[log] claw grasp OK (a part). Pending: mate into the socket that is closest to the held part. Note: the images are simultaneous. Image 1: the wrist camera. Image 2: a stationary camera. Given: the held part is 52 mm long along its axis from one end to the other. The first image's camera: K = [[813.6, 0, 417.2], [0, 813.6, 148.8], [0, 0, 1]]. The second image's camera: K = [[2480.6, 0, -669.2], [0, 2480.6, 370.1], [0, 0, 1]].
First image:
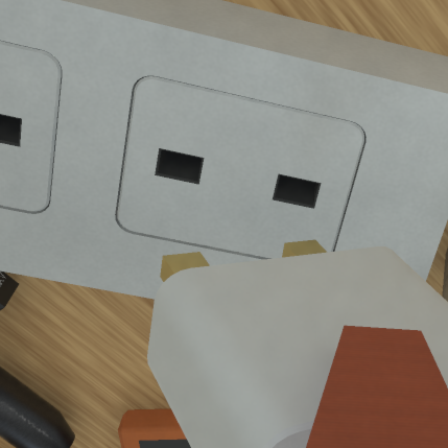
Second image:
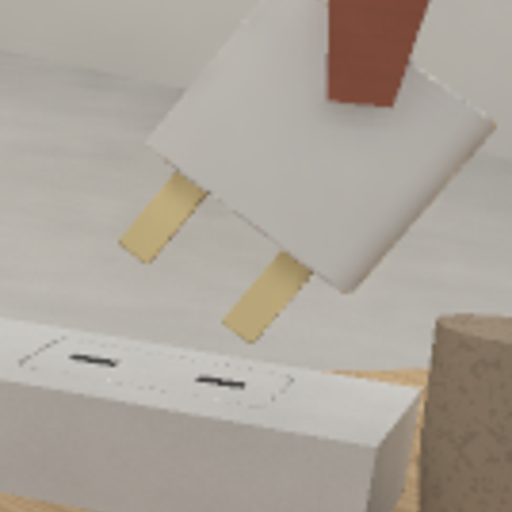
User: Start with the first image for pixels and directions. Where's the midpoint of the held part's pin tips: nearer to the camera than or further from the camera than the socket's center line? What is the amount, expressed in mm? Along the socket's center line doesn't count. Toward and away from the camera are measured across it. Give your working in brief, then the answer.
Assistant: The first image: tip at (240, 255), socket at (238, 179)
The second image: tip at (184, 293), socket at (156, 371)
Let g be the gap along the axis, d the offset away from the first image's camera, and s the offset to the right in the first image
s ≈ 3.8 mm
In the first image it looks 12.8 mm out along the axis: 0.52 g + 0.86 d - 0.02 s = 12.8
In the second image it looks 13.9 mm out along the axis: 0.98 g - 0.18 d - 0.04 s = 13.9
Solving: g = 15.4 mm, d = 5.7 mm
So: Further, 5.7 mm
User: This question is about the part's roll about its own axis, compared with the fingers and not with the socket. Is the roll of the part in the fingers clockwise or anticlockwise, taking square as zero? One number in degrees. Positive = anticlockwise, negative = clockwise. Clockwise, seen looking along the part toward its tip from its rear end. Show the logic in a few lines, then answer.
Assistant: Across its tip, its midline runs from (160, 264) to (312, 247)
Square in the fingers, that would run from (159, 275) to (313, 238)
So it's rolled about 8° clockwise
So: -8
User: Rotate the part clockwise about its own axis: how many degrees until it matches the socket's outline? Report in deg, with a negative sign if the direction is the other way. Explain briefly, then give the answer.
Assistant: Across its tip, its midline runs from (160, 264) to (312, 247)
Matched to the socket, that would run from (160, 263) to (312, 249)
So it's rolled about 1° anticlockwise
So: +1
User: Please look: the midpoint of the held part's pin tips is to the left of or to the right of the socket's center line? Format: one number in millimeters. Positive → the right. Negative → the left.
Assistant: +3.8
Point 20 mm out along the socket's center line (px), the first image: (221, 239)
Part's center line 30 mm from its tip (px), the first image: (320, 356)
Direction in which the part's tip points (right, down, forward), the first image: [-0.55, -0.40, 0.73]
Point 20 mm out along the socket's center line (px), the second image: (174, 260)
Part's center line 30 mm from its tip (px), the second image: (301, 154)
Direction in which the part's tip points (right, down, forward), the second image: [-0.55, 0.77, 0.31]
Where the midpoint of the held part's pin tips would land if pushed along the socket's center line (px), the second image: (170, 379)
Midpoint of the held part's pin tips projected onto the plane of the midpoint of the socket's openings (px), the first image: (251, 209)
